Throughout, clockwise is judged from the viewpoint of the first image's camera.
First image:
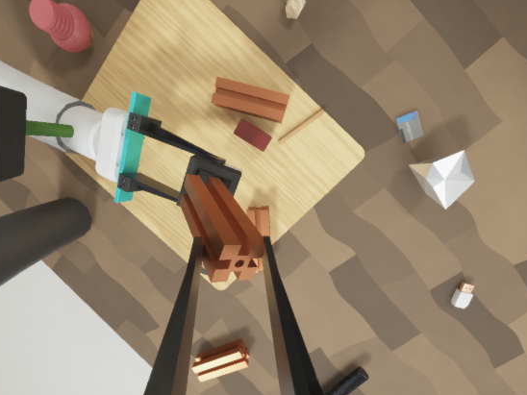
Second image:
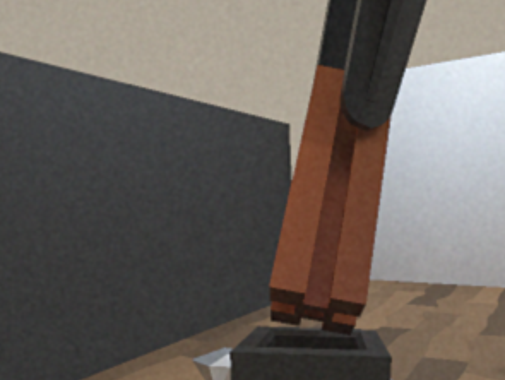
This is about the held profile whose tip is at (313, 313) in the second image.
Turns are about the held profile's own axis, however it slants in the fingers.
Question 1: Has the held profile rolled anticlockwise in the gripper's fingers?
no
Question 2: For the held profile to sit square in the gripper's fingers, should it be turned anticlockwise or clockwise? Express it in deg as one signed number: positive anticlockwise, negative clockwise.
19
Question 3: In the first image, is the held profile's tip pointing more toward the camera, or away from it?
away
